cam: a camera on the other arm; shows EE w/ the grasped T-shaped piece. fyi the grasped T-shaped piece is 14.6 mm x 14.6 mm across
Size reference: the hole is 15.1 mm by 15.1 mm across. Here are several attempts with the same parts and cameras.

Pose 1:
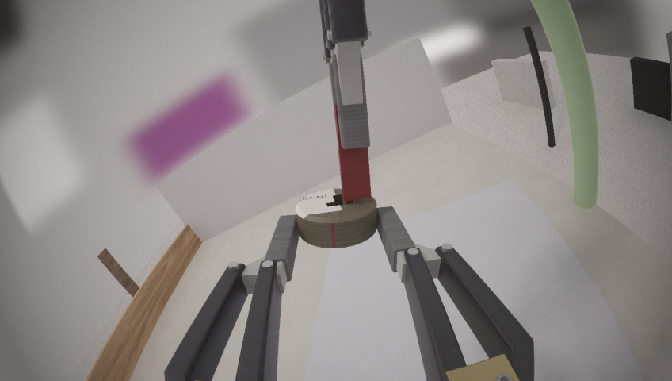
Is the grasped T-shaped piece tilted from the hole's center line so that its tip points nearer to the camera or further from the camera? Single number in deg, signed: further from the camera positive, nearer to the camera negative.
-7

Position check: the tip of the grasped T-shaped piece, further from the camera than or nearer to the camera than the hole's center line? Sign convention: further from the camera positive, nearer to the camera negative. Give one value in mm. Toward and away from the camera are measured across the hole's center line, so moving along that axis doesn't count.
-1.1

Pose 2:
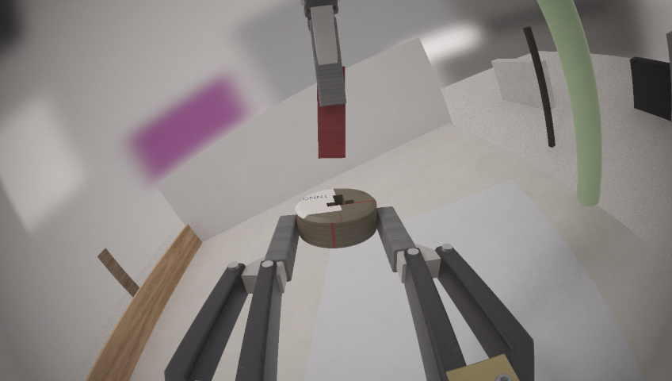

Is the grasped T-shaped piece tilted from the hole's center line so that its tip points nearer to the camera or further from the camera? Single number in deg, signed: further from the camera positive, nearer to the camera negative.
-3

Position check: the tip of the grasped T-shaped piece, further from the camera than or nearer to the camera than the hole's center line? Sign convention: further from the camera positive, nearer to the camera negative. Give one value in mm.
10.4

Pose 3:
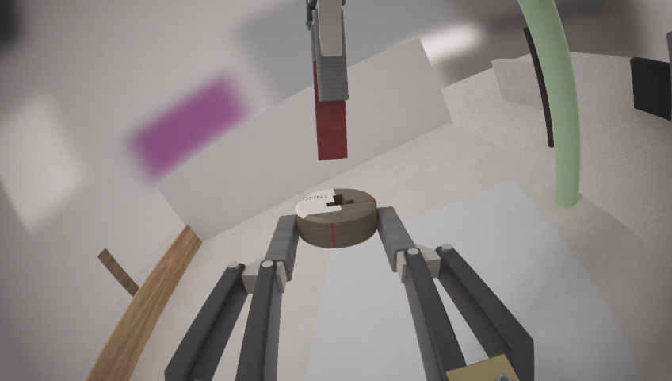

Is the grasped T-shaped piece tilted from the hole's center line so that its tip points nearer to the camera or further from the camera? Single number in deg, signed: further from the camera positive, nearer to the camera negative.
-3

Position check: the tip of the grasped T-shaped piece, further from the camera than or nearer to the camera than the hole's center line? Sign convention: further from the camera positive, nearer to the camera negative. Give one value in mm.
0.9

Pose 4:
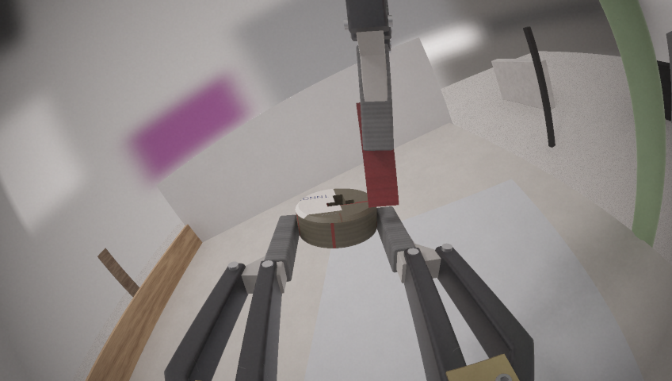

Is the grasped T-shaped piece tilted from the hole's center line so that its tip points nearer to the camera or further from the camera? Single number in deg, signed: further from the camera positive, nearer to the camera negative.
-8

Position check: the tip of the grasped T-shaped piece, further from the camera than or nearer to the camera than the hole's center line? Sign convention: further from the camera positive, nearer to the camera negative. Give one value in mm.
-12.9

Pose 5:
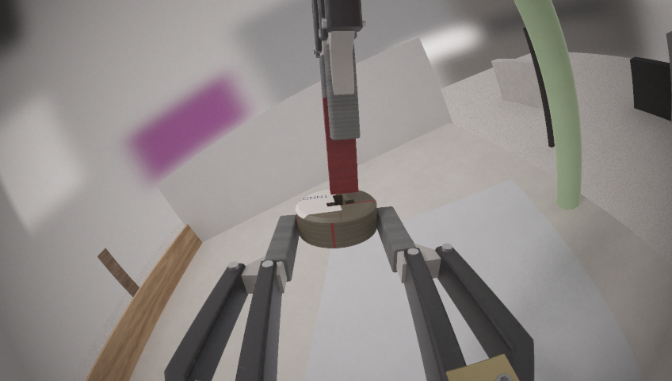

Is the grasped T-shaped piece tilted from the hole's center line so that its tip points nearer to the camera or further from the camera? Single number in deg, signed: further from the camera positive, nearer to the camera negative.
-1

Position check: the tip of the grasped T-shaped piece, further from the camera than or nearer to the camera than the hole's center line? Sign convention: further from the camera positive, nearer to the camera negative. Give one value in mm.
0.5

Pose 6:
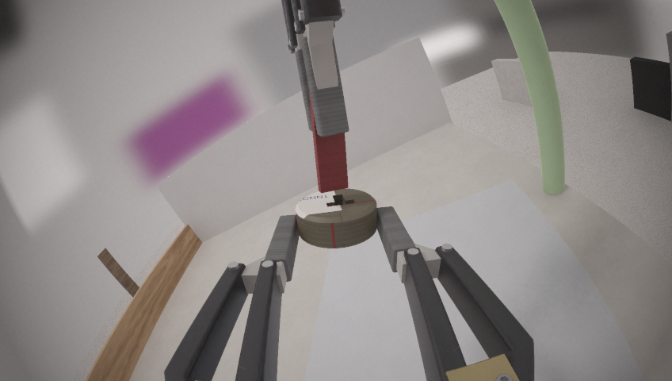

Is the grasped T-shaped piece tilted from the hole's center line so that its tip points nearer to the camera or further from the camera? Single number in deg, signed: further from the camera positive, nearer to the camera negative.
0

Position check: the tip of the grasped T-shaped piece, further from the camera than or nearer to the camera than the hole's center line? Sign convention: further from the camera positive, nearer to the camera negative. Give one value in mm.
-3.5

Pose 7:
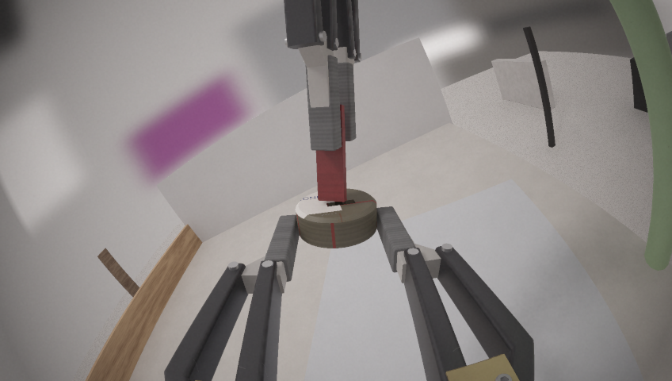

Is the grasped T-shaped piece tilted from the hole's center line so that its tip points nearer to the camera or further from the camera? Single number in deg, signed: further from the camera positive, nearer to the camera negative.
-9

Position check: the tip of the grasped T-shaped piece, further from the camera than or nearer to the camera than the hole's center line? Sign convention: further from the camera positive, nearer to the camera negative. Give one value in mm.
-1.0

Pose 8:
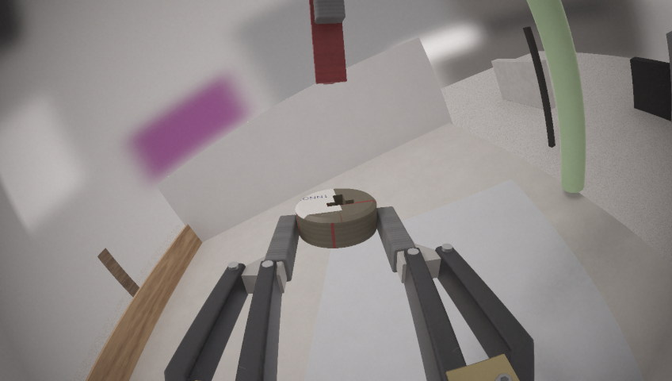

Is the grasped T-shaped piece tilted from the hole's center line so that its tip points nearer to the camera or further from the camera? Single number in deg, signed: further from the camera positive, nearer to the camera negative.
0

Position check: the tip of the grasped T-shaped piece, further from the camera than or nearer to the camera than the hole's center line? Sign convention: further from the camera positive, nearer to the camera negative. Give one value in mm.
0.0
